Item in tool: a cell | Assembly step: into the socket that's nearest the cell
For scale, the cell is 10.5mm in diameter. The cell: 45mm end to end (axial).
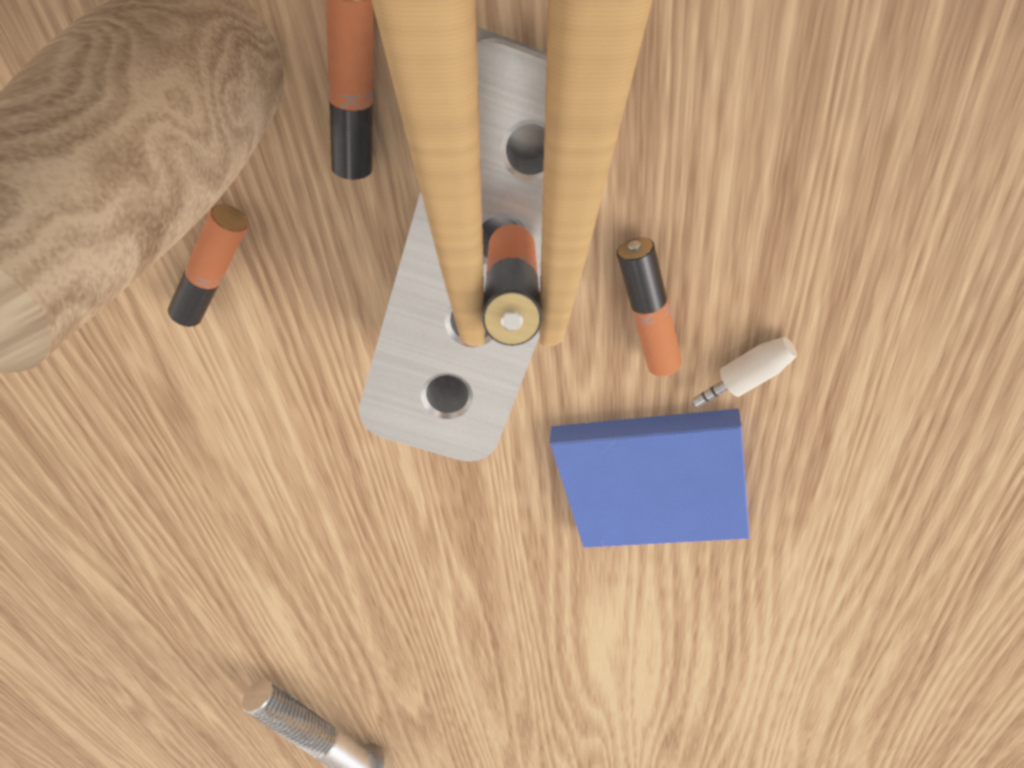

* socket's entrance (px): (500, 240)
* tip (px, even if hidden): (512, 246)
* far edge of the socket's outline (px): (499, 263)
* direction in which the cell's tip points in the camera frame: [0.00, -0.45, 0.90]
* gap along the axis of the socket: 5.0 mm
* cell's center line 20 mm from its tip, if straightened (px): (512, 275)
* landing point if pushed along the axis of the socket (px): (512, 240)
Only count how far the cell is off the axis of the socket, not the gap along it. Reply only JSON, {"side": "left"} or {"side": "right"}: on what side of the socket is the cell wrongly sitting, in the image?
{"side": "right"}
